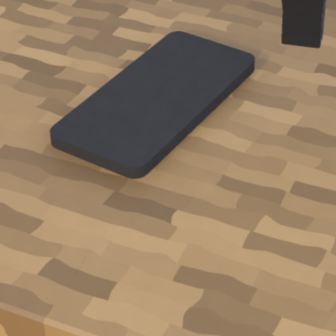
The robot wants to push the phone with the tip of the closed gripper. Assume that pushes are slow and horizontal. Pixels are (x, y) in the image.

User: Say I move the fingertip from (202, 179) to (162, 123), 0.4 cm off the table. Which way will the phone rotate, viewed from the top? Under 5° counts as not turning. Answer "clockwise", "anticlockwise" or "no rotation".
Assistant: clockwise
